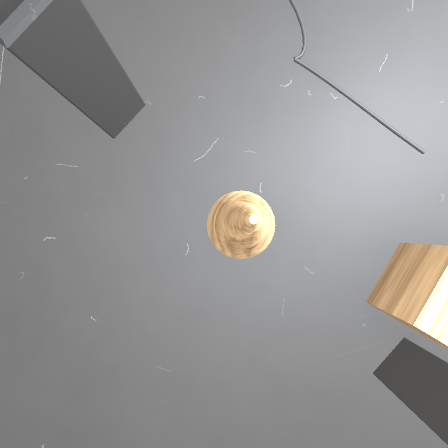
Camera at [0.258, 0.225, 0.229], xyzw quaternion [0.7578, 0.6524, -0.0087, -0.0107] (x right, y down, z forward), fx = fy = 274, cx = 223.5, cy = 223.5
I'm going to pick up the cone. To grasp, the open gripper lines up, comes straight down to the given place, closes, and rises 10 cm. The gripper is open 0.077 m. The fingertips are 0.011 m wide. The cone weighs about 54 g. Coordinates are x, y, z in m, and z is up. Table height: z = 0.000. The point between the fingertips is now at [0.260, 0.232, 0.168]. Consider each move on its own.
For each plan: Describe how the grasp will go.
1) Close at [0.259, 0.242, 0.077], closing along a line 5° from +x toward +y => It's held firmly, and lifts cleanly.
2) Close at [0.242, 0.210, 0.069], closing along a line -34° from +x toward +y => The fingers miss it, and close on air.
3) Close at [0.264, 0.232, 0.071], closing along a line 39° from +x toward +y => It slips out as the fingers close.
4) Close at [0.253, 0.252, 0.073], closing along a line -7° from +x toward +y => It slips out as the fingers close.
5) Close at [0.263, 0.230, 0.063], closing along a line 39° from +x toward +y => It slips out as the fingers close.
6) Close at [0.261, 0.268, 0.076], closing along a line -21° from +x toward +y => The fingers miss it, and close on air.
